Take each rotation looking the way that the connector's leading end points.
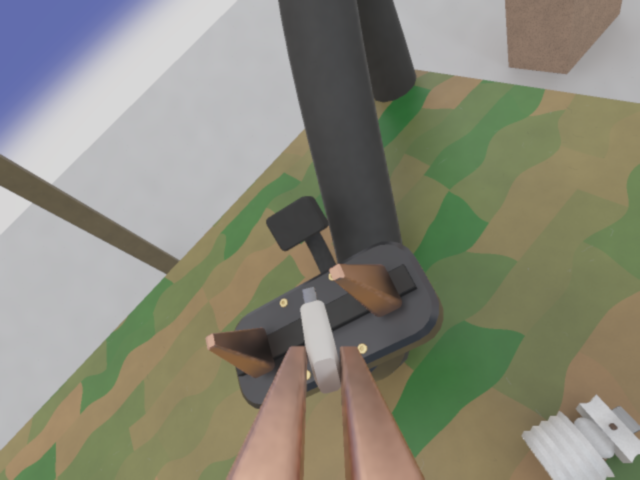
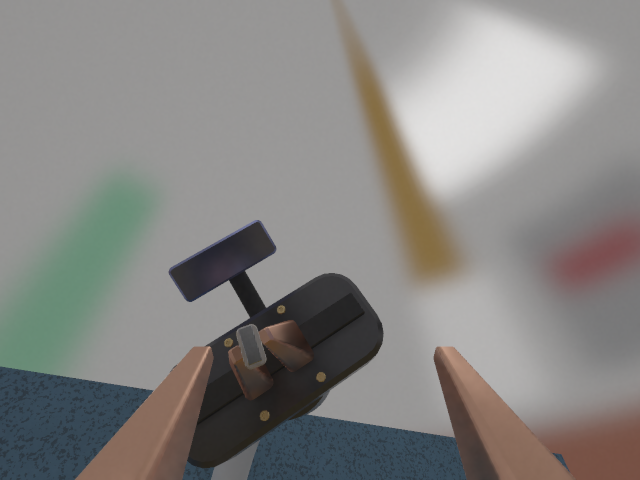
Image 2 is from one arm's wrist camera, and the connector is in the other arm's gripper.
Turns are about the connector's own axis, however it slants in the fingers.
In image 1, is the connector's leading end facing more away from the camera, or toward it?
Away
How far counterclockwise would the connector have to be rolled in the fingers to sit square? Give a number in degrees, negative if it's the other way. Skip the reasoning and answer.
-12
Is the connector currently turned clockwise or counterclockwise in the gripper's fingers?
Counterclockwise
